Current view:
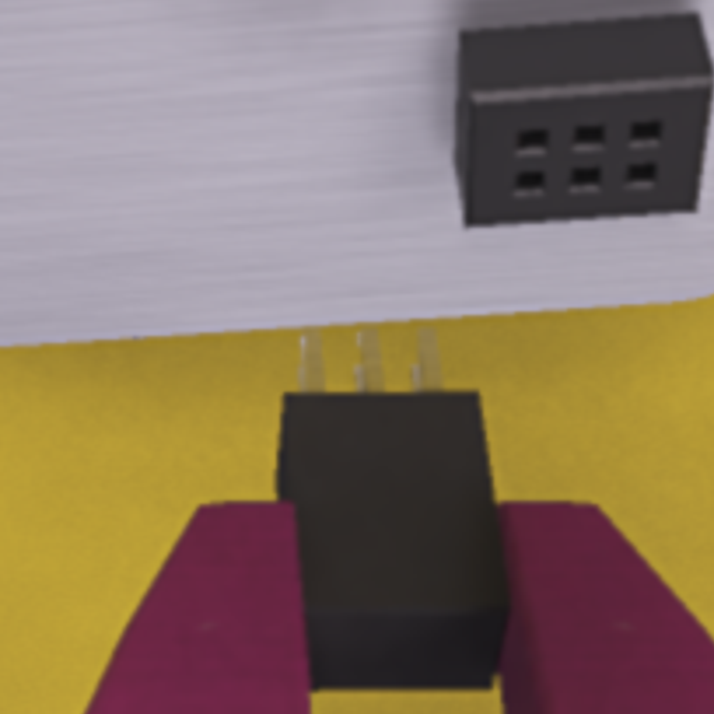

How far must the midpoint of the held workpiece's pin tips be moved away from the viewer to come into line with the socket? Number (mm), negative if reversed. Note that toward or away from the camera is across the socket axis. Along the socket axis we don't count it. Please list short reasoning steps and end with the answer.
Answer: Leading end at (365, 352), socket at (587, 158)
Gap along the axis ≈ 11.9 mm
Pushed straight in, it lands at (350, 219)
Its miss has a component of 18.5 px away from the viewer
Scale that way ≈ 11.4 px/mm
Offset = 18.5 / 11.4 = 1.6 mm
So: -1.6
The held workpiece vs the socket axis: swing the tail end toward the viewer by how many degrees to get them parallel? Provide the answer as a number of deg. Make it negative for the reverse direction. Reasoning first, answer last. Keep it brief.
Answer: If it were straight, the held workpiece would be seen about 47° from end-on
It's seen about 48° from end-on
Its tail end leans 48 - 47 = 1° away from the viewer, so its leading end points toward the viewer
So: 1
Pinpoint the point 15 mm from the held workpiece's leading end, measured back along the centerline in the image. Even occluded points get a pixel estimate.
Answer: (387, 545)
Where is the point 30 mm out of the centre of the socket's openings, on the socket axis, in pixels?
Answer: (663, 526)
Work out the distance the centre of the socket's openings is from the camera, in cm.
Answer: 15.8 cm
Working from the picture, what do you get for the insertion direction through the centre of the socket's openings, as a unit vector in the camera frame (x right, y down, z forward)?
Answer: [0.01, -0.76, 0.65]
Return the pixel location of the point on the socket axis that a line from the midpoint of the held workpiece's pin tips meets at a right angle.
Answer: (615, 292)
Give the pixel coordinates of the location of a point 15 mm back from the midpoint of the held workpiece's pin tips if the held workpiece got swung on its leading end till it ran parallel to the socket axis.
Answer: (386, 542)
